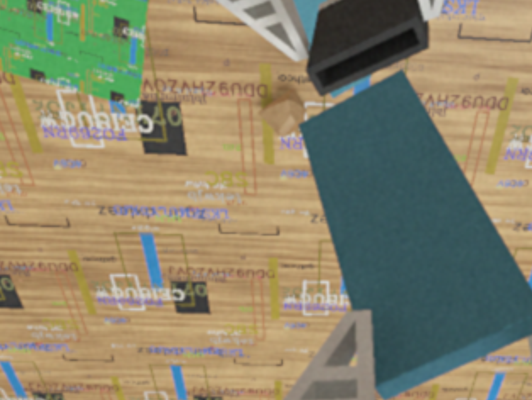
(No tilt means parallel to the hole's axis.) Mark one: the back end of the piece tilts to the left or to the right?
right

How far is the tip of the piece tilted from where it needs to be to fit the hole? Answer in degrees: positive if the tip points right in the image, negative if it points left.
-14°

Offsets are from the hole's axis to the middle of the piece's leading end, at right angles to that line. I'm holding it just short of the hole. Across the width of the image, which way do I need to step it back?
To the right.

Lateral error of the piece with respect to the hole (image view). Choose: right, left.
Left

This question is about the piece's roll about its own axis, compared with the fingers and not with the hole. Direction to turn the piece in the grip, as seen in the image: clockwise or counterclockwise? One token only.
clockwise

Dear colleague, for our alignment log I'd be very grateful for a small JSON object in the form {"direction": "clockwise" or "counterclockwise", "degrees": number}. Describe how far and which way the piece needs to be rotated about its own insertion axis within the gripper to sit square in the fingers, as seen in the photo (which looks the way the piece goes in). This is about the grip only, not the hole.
{"direction": "clockwise", "degrees": 21}

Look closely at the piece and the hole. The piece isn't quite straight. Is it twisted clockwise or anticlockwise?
clockwise

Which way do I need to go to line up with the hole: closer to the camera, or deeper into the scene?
Closer to the camera.

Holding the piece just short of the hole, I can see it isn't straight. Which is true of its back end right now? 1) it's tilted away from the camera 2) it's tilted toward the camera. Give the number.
2

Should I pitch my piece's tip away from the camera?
No.

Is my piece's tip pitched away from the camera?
Yes.
